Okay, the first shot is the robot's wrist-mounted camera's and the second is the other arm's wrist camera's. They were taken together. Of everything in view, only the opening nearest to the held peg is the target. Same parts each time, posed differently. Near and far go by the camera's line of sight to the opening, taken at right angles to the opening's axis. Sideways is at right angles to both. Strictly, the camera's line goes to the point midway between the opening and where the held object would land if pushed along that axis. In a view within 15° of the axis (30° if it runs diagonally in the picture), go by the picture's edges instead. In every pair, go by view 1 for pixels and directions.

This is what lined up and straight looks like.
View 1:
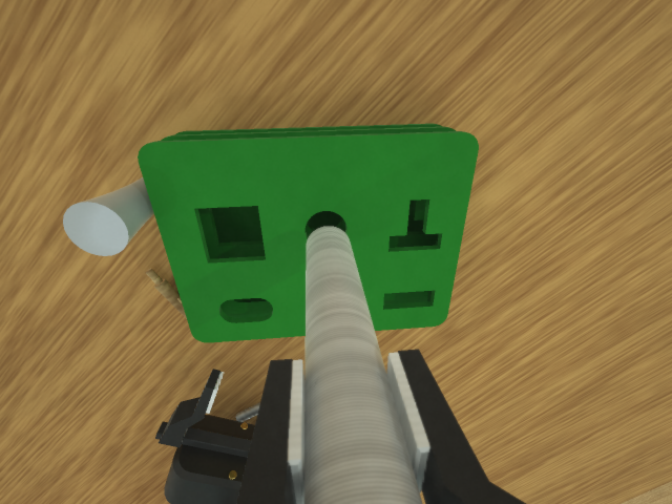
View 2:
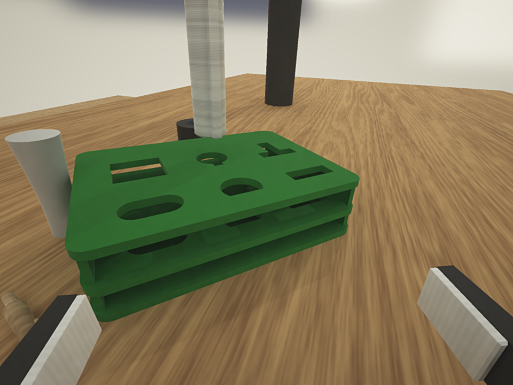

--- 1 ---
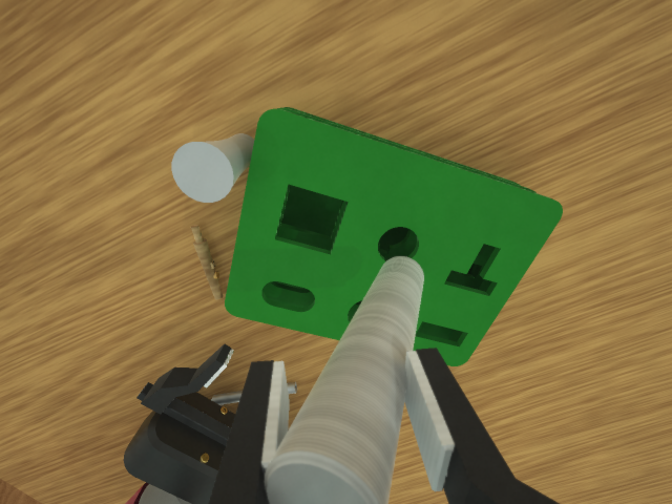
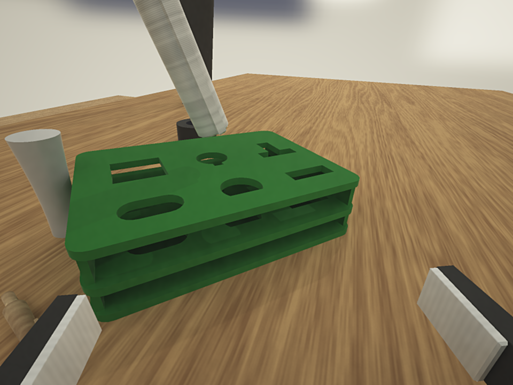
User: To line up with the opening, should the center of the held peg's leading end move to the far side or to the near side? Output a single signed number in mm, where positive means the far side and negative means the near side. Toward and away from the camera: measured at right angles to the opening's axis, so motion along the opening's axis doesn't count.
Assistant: -4.1
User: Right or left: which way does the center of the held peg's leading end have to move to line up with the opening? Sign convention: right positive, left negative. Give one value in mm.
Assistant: 3.7
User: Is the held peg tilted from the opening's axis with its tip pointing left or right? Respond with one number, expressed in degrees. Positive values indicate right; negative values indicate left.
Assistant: 13.3
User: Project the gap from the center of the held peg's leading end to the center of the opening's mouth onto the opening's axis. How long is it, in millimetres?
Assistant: 18.2 mm

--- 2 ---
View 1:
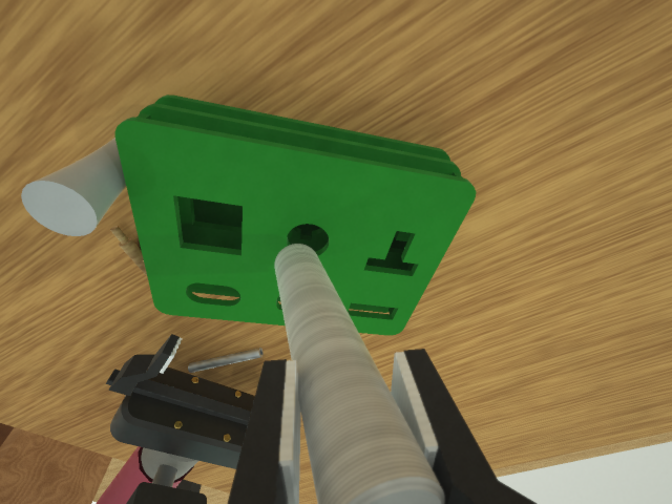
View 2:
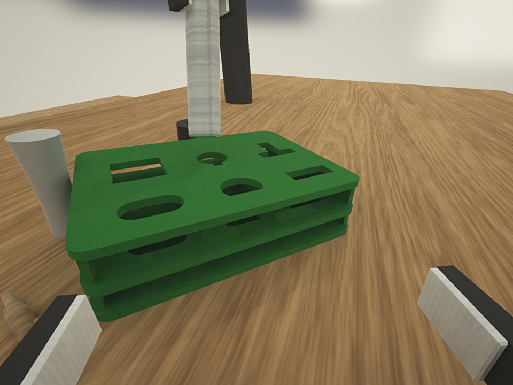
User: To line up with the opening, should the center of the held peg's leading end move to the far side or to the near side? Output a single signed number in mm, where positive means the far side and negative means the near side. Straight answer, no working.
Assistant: -1.3
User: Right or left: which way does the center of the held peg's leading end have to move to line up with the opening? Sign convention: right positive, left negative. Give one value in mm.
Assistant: 4.2
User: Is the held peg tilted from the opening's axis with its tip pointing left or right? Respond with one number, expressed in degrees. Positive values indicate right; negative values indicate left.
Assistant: -10.1
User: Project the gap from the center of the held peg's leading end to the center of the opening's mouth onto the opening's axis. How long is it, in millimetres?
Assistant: 13.6 mm
